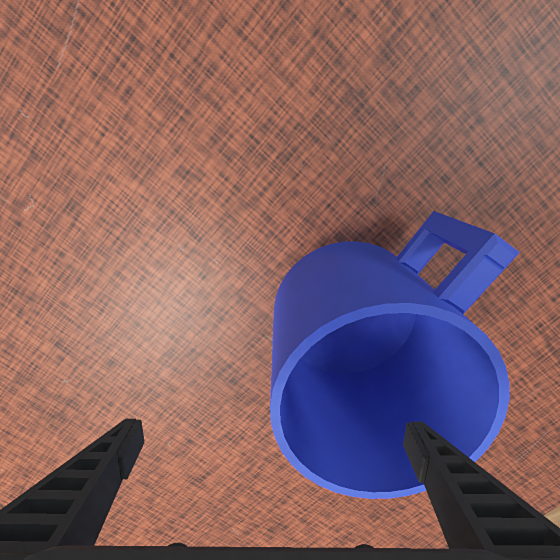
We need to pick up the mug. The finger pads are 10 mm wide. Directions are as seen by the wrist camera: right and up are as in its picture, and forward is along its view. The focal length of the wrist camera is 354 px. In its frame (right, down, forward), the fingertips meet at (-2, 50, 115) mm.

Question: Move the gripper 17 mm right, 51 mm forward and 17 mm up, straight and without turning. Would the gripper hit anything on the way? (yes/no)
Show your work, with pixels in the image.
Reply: Path of the gripper's tip: (274, 431) to (312, 348)
Height above the table: 95 mm to 41 mm
After 49 mm, a finger hits the mug at (488, 430).
Answer: yes

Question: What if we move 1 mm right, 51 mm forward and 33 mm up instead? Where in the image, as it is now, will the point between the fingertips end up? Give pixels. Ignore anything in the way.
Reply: (277, 314)

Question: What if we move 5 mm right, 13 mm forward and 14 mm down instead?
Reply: (288, 455)

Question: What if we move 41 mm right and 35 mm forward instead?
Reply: (372, 396)

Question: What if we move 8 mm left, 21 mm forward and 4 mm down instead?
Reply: (254, 418)
